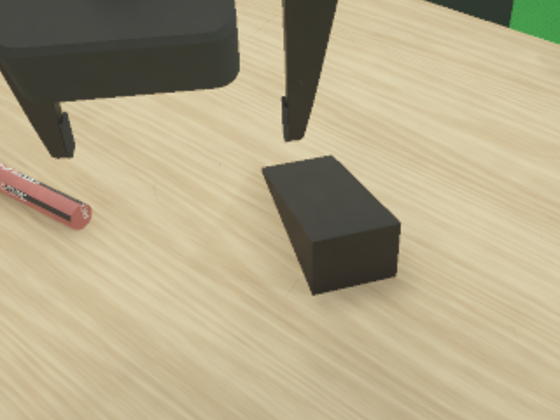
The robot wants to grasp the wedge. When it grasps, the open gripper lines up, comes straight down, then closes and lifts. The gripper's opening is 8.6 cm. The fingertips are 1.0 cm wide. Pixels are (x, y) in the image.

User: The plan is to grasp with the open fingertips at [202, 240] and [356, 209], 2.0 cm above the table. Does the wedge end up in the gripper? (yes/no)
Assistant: no
